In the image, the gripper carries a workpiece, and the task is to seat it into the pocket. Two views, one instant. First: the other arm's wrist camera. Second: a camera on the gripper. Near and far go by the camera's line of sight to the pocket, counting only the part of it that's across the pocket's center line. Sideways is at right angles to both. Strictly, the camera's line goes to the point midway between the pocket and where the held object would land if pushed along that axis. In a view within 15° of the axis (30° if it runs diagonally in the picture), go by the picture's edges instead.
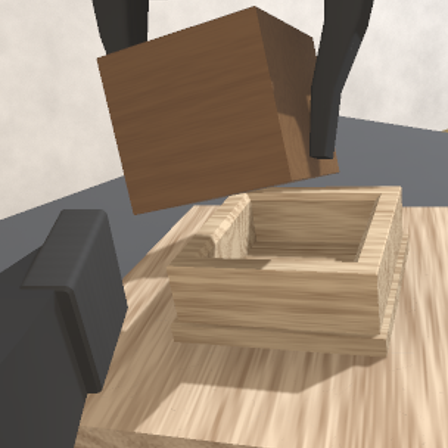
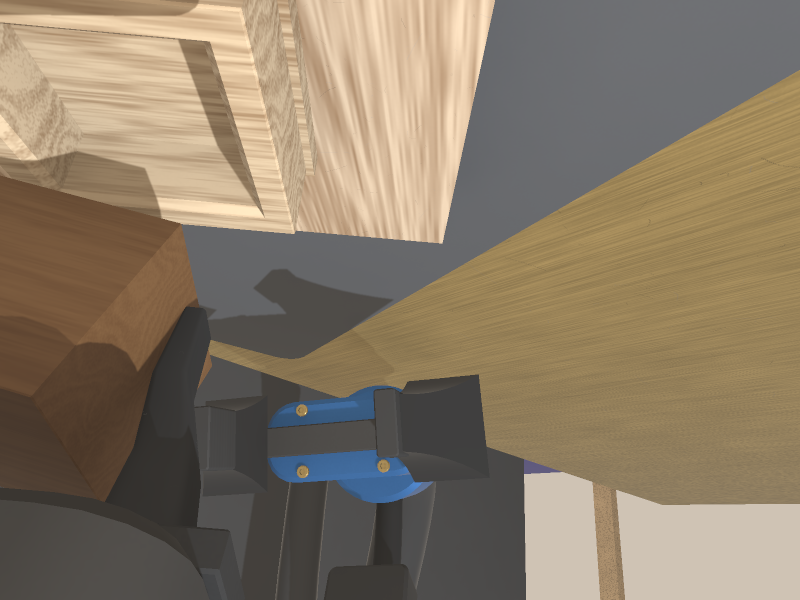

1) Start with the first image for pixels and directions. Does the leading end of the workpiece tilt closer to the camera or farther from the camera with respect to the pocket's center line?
Closer
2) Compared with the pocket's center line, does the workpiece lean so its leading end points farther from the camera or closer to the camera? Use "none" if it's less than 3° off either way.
Closer
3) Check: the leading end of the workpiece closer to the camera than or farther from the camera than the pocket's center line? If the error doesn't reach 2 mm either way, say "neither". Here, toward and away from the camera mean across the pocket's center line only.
Closer
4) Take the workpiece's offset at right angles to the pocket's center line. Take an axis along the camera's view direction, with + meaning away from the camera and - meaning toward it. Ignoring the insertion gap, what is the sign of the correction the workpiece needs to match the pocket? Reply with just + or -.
+
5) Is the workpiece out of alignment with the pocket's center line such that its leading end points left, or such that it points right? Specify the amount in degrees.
4° right
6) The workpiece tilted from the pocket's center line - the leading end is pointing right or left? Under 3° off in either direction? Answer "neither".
Right
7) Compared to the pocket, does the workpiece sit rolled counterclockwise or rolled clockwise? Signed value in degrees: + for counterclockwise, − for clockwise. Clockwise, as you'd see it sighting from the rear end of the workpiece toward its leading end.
-1
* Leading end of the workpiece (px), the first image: [244, 192]
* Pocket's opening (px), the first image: [294, 222]
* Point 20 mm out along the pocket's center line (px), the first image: [287, 164]
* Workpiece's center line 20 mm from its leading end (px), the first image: [229, 121]
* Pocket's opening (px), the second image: [116, 136]
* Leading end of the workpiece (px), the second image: [104, 277]
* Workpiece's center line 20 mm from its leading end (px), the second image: [42, 344]
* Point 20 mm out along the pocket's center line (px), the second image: [85, 221]
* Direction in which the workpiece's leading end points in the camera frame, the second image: [0.25, -0.69, 0.68]
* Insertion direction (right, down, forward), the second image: [0.07, -0.91, 0.42]
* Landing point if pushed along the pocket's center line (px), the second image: [130, 201]
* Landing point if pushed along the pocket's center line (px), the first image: [254, 255]
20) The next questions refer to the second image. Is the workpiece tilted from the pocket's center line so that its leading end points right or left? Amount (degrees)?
19° right
